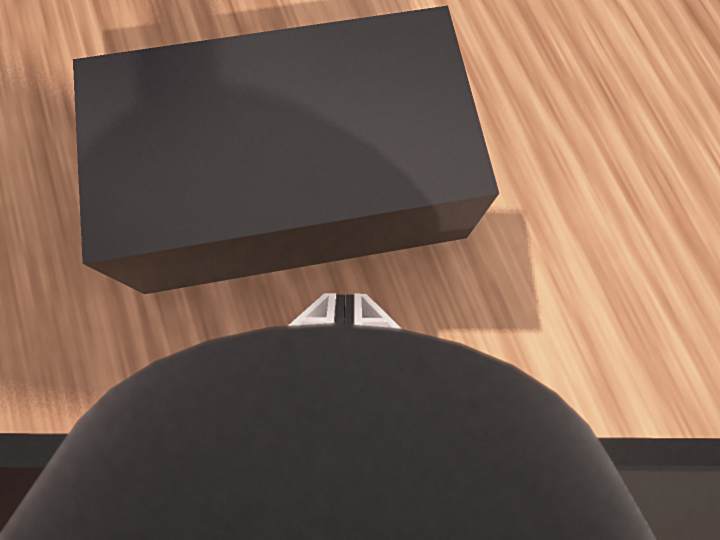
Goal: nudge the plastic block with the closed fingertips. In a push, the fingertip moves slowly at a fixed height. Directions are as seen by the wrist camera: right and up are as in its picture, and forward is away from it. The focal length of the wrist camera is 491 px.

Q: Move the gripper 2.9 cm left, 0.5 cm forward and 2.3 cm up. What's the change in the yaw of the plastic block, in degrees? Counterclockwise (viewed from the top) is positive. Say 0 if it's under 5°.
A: -18
